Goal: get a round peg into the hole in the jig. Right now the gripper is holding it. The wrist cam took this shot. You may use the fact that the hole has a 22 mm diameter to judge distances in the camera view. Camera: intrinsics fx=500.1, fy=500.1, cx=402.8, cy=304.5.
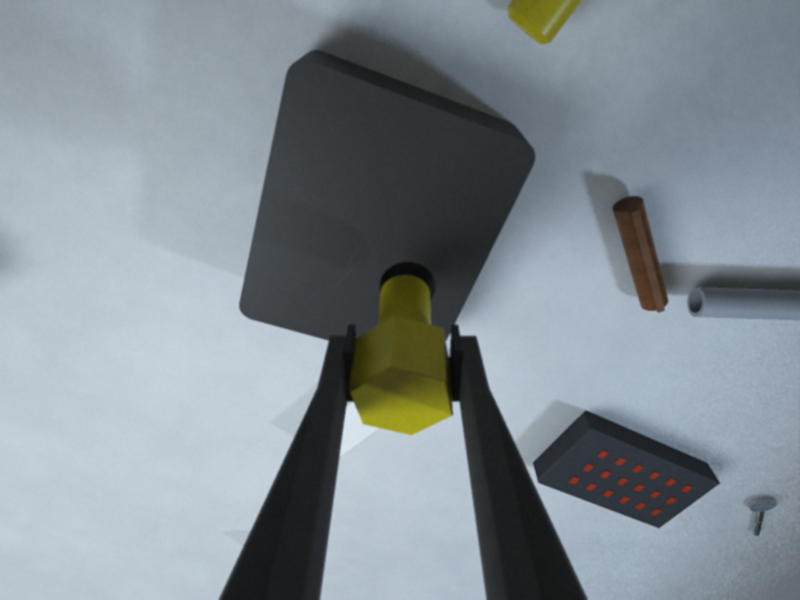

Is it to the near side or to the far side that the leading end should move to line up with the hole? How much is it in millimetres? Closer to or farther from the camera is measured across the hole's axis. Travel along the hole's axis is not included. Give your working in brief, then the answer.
Leading end at (405, 291), hole at (407, 286)
Gap along the axis ≈ 12.9 mm
Pushed straight in, it lands at (405, 273)
Its miss has a component of 13.1 px to the near side
Scale that way ≈ 2.25 px/mm
Offset = 13.1 / 2.25 = 5.8 mm
Answer: 5.8 mm to the far side

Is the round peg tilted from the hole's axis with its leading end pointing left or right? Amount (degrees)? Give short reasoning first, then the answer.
Leading end at (405, 291)
50 mm back along its center line: (402, 401)
If it were straight, that would be at (406, 384)
The difference has a component of 4.1 px left
At about 3.56 px/mm, that's 4.1 / 3.56 = 1.2 mm
Its rear end leans asin(1.2 / 50) = 1° that way, so its leading end points right
Answer: 1° right

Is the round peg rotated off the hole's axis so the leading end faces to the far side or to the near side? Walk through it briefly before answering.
Leading end at (405, 291)
50 mm back along its center line: (402, 401)
If it were straight, that would be at (406, 384)
The difference has a component of 18.4 px to the far side
At about 2.65 px/mm, that's 18.4 / 2.65 = 6.9 mm
Its rear end leans asin(6.9 / 50) = 8° that way, so its leading end points to the near side
Answer: Near side
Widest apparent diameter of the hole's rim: 56 px
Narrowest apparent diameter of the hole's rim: 48 px
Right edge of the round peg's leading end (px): (424, 291)
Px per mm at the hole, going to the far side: 2.2
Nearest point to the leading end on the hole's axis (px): (407, 304)
